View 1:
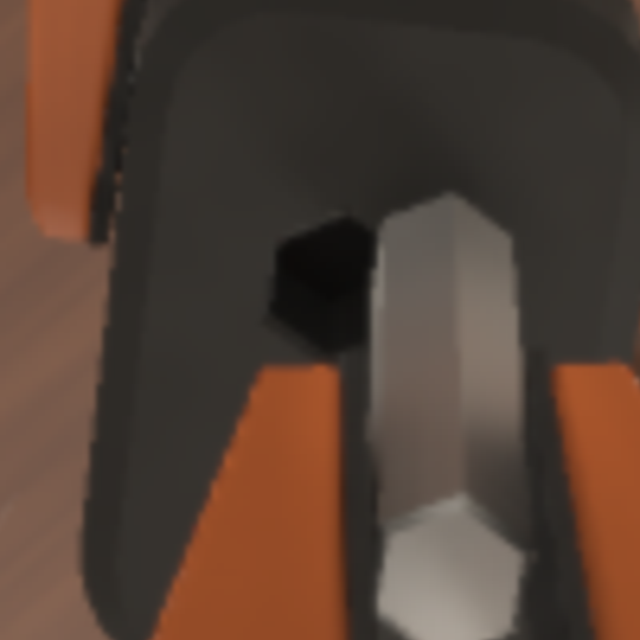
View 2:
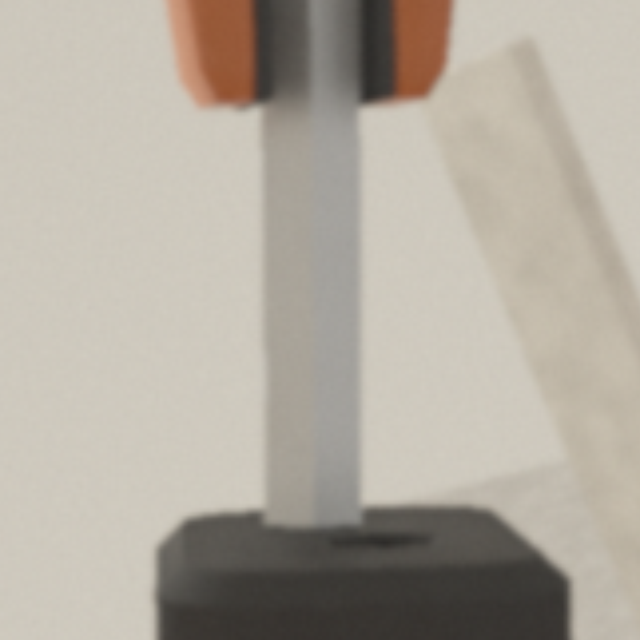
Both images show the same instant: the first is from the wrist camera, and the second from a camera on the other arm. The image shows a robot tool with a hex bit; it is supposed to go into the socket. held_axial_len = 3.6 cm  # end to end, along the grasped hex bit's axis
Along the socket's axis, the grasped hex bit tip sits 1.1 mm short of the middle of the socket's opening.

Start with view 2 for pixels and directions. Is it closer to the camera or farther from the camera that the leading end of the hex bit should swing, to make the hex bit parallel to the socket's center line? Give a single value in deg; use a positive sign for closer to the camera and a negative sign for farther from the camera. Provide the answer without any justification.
0
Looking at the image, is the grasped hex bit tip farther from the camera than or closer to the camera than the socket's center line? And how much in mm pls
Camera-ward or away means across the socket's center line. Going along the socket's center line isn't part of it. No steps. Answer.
closer, 2.6 mm
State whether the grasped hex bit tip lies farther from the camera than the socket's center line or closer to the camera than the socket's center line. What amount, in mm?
closer, 2.6 mm
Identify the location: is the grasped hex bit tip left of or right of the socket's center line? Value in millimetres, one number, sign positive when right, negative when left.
-4.2
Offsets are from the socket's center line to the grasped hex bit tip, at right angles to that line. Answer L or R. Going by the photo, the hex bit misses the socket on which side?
L
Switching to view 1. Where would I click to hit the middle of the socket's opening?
(338, 288)
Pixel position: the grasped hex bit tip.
(441, 259)
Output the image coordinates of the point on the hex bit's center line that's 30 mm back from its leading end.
(448, 518)
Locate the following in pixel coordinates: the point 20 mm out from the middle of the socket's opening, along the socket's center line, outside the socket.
(340, 453)
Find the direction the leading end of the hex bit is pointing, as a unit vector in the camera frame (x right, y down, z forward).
[0.02, -0.31, 0.95]
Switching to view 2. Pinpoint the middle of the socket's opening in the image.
(383, 539)
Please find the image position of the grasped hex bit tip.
(313, 527)
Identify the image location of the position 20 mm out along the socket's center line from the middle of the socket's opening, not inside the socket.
(375, 204)
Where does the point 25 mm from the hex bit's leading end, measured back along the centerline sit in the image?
(309, 97)
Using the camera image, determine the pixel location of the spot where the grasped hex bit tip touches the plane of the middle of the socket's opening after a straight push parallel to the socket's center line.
(313, 546)
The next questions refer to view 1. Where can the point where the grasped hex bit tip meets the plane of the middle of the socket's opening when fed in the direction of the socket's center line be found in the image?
(441, 251)
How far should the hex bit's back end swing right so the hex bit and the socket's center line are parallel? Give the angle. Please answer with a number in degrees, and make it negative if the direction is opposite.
1
